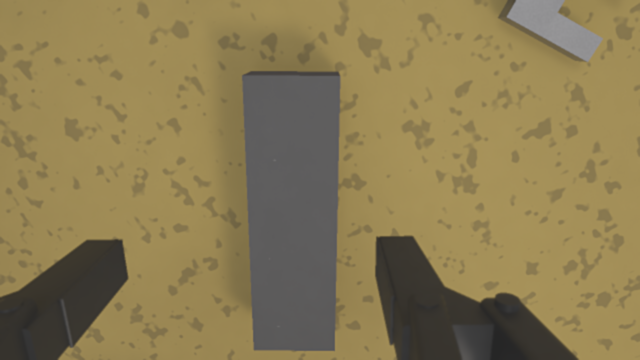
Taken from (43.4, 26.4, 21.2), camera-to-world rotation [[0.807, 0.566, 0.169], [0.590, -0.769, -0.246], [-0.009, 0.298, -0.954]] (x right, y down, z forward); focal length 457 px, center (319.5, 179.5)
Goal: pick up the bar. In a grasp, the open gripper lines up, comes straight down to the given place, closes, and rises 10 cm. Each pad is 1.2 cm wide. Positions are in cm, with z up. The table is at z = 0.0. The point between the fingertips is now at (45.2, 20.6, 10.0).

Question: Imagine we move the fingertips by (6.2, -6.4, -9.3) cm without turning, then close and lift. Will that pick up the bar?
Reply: Yes.

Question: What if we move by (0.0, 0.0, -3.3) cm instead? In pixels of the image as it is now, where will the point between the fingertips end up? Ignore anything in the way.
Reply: (264, 213)

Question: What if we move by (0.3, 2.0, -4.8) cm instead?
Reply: (308, 162)
